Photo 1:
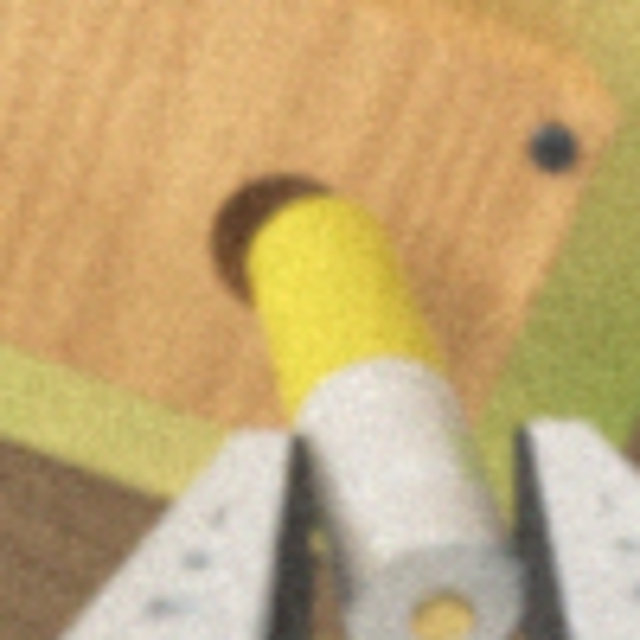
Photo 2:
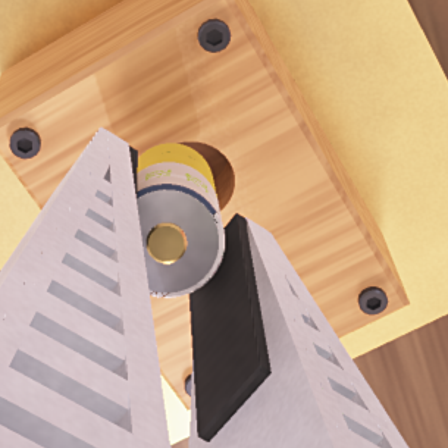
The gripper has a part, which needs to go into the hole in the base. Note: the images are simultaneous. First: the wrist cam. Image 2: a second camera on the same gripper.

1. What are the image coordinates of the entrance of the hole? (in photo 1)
(284, 245)

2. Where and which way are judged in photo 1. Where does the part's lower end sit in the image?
(321, 258)

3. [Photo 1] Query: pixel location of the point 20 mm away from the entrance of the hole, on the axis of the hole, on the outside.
(270, 313)

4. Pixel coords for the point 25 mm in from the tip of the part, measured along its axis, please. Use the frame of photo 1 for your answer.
(372, 410)

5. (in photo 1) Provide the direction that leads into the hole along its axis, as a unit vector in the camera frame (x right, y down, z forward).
[-0.02, -0.40, 0.92]

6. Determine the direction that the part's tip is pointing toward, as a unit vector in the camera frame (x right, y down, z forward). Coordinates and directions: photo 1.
[-0.22, -0.59, 0.78]

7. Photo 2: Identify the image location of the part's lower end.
(170, 185)

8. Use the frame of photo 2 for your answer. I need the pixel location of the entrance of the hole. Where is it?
(190, 182)

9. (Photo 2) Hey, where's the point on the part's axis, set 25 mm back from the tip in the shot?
(169, 209)

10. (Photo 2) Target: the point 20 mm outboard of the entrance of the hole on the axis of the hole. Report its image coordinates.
(194, 238)

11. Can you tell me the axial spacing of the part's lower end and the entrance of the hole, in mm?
5.4

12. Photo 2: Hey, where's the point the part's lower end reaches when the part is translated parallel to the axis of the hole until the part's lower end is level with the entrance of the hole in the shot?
(170, 171)

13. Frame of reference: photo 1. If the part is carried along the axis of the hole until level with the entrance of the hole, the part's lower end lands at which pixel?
(323, 242)

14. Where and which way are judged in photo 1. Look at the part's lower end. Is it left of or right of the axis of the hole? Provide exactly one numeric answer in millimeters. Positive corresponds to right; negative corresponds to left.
4.0

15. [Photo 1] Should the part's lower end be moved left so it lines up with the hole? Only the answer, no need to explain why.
yes

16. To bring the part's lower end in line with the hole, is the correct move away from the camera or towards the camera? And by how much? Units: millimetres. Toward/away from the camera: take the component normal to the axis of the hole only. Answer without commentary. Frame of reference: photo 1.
1.0 mm away

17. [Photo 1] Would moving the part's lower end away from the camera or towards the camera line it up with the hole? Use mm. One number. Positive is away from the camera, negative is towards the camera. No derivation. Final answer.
1.0

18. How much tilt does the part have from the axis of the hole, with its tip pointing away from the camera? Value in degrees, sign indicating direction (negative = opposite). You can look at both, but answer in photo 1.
-11

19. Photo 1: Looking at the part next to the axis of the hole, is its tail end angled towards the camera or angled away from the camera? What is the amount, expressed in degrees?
11 degrees away

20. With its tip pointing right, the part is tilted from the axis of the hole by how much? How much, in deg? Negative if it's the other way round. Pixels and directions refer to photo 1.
-14

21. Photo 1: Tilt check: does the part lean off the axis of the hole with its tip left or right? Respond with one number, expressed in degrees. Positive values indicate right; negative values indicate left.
-14

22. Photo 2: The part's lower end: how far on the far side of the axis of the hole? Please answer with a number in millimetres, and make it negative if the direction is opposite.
-2.4

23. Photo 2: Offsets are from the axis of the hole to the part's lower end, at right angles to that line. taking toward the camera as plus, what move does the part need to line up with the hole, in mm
-2.4 mm

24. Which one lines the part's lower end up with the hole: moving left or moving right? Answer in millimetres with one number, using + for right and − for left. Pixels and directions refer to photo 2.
3.3

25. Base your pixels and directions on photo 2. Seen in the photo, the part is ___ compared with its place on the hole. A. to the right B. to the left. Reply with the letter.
B

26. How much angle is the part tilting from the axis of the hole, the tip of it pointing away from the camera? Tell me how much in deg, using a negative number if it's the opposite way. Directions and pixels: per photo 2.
18

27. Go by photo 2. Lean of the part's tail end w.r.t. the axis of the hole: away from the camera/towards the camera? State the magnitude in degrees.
18 degrees towards
